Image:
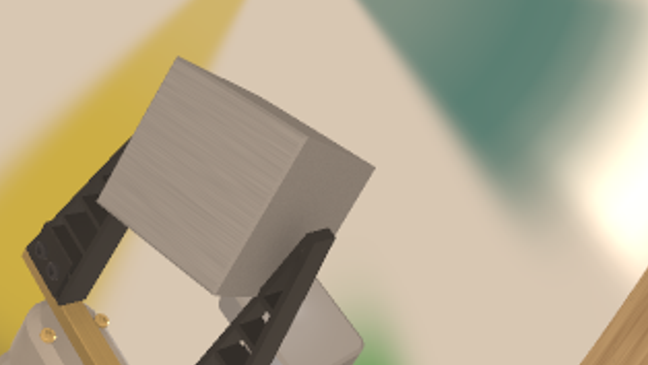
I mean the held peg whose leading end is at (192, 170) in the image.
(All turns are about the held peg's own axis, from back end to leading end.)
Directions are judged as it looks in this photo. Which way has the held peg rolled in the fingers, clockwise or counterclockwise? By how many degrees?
17 degrees counterclockwise
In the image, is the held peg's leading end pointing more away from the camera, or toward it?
toward
